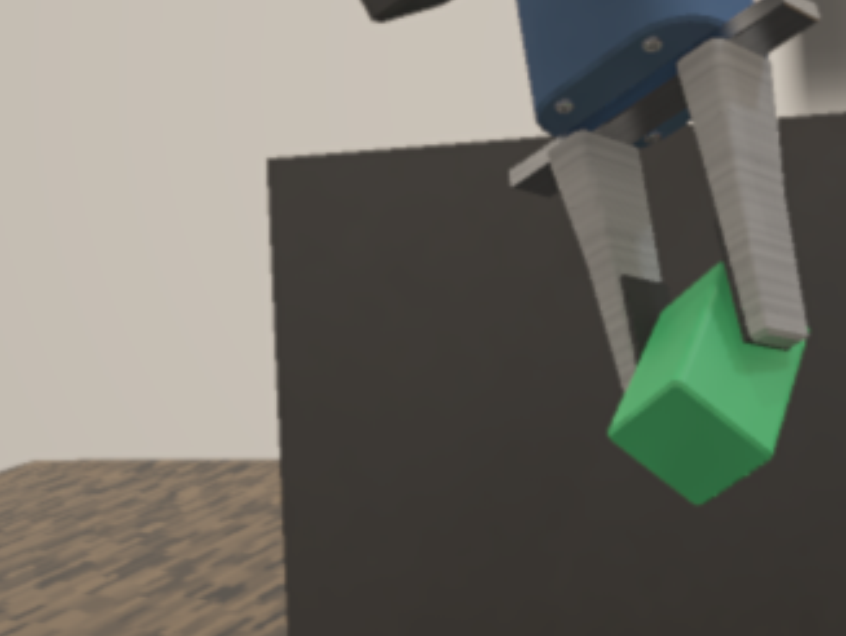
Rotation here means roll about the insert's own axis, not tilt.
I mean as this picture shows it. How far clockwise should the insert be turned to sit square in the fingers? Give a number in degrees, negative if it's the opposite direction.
10

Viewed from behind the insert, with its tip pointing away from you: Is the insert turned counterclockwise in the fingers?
No
